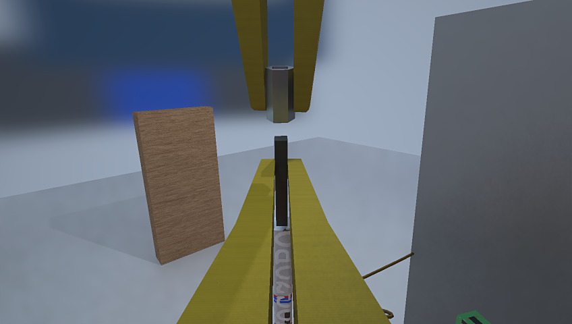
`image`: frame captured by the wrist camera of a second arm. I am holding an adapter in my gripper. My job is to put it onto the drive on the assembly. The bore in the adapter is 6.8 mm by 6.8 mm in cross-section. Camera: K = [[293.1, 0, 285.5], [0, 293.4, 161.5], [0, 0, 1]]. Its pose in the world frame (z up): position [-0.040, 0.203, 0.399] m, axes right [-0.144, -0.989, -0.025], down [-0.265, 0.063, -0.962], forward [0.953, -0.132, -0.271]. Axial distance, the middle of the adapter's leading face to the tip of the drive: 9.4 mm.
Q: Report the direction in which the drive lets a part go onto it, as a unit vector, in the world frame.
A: [0.18, -0.01, -0.98]
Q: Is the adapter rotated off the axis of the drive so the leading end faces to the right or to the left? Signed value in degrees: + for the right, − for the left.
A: 0
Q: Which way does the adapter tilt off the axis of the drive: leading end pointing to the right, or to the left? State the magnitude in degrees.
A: 0 degrees
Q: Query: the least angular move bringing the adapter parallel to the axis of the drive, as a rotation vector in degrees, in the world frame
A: [0, 0, 0]
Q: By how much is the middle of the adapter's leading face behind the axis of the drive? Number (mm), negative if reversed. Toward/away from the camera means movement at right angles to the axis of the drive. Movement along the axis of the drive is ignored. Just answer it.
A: 0.1
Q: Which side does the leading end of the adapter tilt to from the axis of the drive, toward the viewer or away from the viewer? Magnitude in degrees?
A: 0 degrees
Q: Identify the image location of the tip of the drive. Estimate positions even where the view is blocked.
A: [280, 138]
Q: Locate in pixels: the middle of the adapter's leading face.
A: [280, 119]
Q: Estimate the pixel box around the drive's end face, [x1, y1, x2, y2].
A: [274, 135, 287, 140]
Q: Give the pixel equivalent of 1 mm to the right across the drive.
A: 2.1
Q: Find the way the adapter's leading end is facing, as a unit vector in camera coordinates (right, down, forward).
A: [0.00, 0.90, 0.44]
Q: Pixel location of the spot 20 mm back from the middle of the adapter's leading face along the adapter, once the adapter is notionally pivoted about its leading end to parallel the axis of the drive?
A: [280, 75]
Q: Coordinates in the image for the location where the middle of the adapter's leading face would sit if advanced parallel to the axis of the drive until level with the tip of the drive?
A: [280, 138]
